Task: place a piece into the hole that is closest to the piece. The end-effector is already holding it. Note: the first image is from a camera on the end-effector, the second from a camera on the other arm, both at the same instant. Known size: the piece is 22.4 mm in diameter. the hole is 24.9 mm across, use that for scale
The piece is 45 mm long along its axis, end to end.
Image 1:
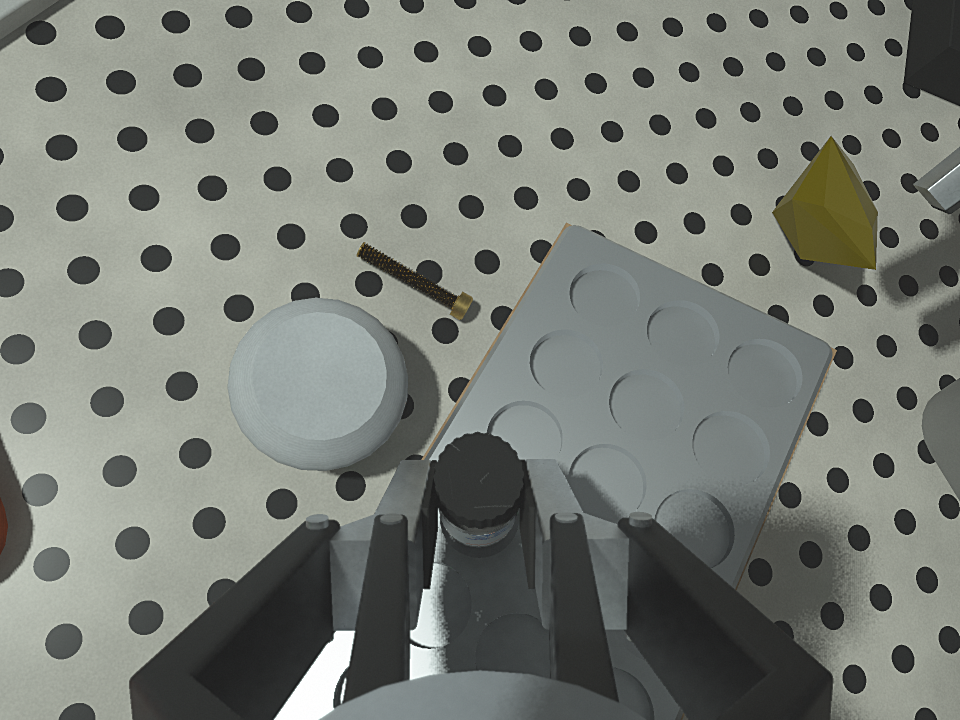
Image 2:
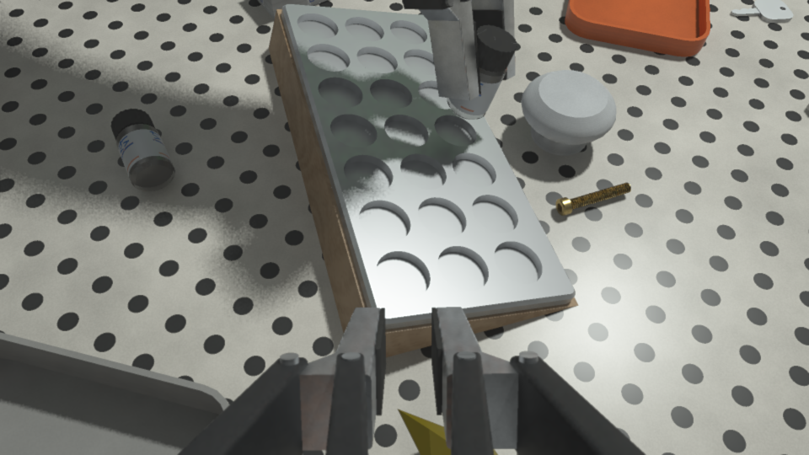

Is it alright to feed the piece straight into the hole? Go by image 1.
Yes. It's lined up and straight, so slide it straight in.
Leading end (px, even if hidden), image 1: (478, 509)
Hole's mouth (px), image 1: (479, 516)
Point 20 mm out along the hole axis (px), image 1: (479, 505)
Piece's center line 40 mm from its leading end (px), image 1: (478, 479)
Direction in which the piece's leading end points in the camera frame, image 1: [0.00, 0.37, 0.93]
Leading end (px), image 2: (465, 107)
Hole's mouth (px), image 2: (455, 130)
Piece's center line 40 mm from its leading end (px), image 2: (493, 46)
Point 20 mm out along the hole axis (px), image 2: (468, 103)
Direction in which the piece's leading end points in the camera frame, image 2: [-0.27, 0.61, 0.74]
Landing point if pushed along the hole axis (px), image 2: (455, 129)
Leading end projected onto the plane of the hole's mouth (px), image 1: (478, 518)
